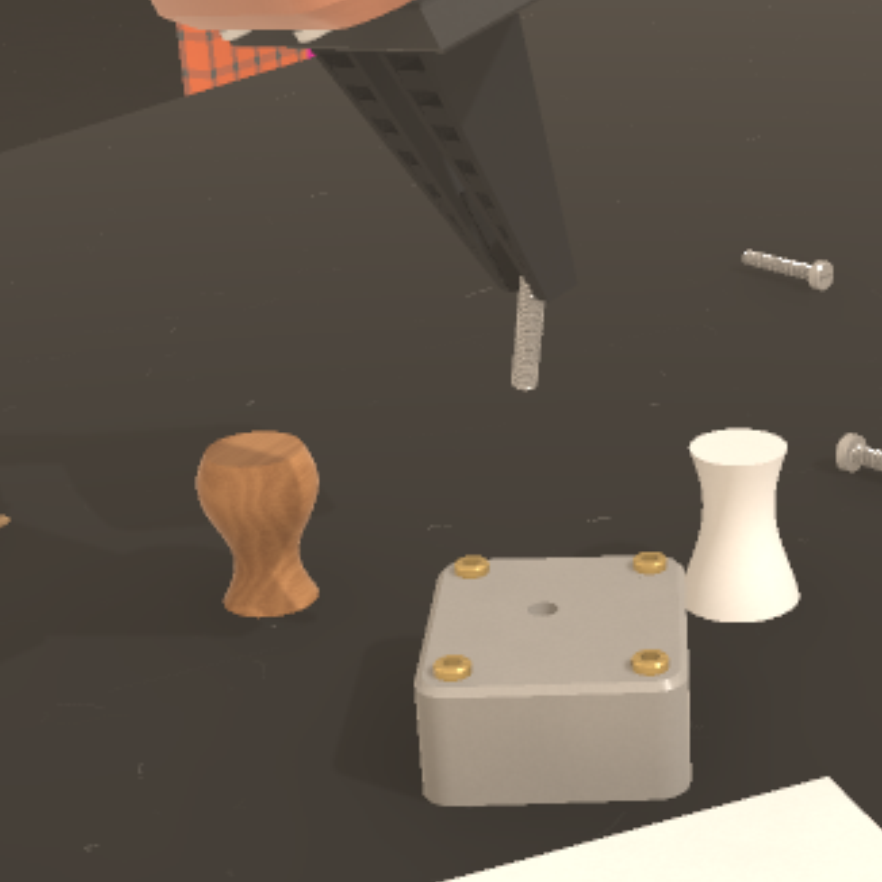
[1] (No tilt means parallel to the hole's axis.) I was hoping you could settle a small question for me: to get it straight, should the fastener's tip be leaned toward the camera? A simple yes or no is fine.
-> Yes
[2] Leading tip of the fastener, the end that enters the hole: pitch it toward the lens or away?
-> Toward the lens
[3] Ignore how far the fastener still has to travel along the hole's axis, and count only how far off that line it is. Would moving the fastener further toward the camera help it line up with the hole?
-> Yes
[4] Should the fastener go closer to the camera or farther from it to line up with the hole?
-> Closer
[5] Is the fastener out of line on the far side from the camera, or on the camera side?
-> On the far side from the camera, 10 mm.
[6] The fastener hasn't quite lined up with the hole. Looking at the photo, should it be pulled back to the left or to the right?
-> It should be pulled back to the right.
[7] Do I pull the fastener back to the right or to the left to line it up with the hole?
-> right
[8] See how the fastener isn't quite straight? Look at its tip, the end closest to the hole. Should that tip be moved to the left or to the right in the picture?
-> Right
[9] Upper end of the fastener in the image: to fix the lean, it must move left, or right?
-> left
